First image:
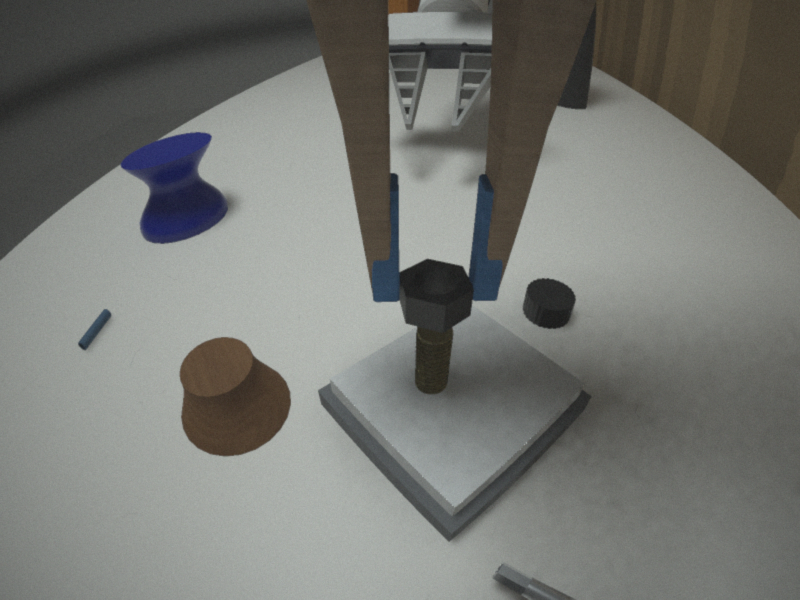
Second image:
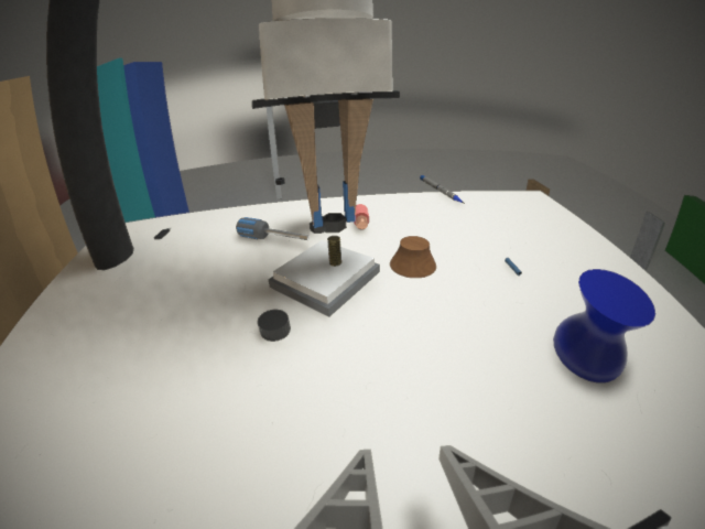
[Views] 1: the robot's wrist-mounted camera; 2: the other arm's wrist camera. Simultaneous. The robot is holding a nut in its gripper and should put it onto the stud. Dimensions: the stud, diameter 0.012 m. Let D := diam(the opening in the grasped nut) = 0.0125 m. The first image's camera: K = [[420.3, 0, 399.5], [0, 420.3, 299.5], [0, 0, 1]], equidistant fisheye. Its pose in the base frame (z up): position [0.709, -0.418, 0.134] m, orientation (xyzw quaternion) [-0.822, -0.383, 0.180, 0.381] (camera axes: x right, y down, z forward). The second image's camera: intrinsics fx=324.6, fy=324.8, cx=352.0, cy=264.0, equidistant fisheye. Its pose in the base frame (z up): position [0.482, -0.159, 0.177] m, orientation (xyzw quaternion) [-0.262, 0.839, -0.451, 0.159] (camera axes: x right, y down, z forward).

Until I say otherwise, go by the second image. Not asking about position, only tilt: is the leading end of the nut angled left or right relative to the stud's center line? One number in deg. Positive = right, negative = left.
0

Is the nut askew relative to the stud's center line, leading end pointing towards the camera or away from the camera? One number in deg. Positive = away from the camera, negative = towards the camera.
0
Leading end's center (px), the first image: (434, 307)
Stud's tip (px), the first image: (435, 330)
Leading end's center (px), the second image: (334, 228)
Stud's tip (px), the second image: (333, 238)
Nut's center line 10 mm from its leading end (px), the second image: (333, 217)
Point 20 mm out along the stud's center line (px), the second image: (332, 217)
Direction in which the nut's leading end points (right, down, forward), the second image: [0.03, 0.84, 0.54]
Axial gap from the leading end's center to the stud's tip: 9 mm
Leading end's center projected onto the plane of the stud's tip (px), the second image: (334, 237)
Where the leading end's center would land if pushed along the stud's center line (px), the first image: (432, 330)
